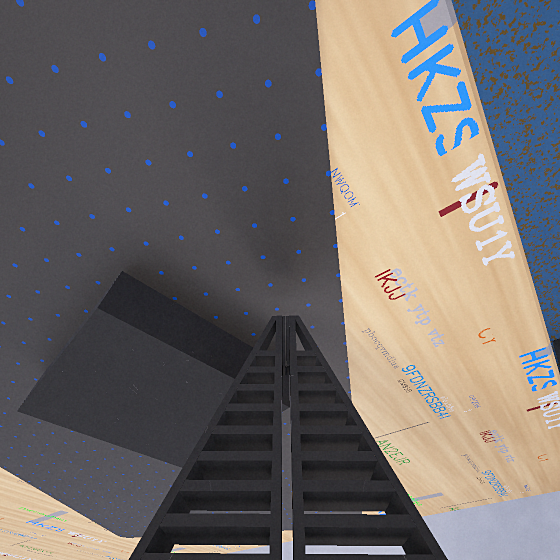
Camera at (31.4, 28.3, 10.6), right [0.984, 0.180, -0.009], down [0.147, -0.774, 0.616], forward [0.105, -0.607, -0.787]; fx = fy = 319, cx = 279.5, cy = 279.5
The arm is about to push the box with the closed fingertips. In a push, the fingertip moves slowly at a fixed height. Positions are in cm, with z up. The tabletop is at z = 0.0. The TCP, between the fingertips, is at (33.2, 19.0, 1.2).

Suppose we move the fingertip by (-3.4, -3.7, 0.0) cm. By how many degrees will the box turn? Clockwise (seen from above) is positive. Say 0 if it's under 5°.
0
